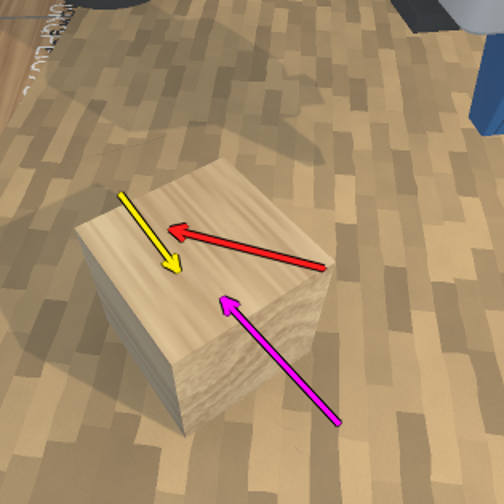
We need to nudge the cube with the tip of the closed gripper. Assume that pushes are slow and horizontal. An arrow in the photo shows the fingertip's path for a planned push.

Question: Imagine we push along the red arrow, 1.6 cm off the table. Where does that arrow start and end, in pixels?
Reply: From [323, 268] to [171, 229]

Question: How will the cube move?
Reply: It slides, and turns counterclockwise by about 30° (seen from above).
